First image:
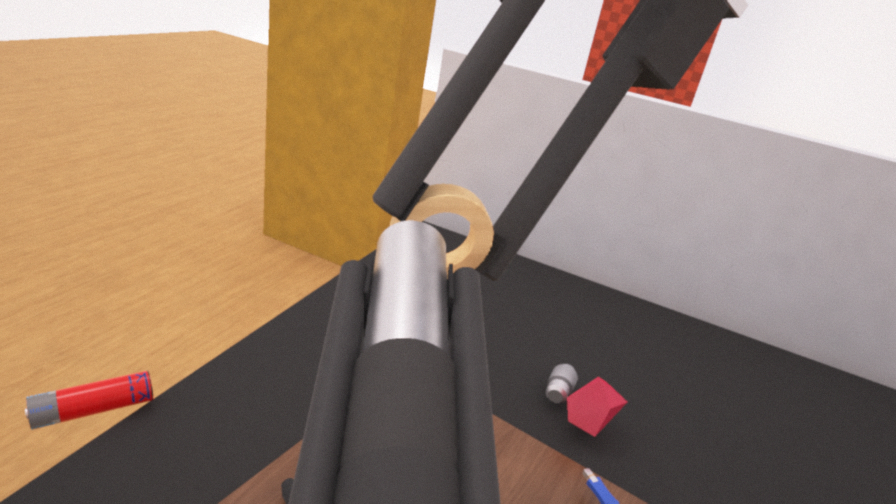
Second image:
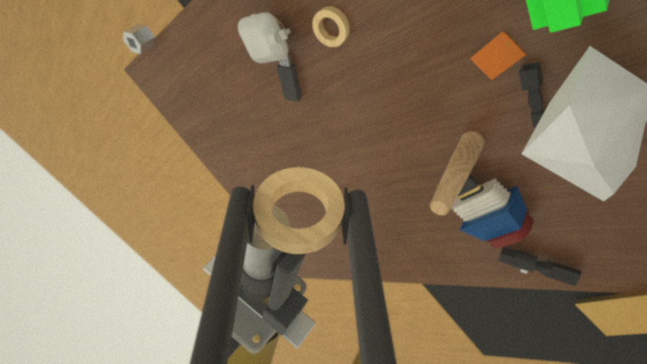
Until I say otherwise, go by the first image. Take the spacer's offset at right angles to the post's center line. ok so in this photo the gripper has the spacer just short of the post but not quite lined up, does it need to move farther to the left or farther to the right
farther to the left
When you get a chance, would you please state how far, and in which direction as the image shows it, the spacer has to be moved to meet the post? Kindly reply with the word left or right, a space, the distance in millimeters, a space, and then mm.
left 9.7 mm
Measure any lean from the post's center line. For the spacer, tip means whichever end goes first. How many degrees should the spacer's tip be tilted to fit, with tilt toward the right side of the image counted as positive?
-9°
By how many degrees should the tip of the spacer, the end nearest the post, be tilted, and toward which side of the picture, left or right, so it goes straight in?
9° to the left
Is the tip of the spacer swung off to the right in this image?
Yes.
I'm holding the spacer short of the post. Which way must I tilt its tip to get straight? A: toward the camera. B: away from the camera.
B
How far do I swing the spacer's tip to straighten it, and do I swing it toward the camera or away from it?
3°, away from the camera
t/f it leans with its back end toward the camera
false
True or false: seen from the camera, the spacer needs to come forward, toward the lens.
True
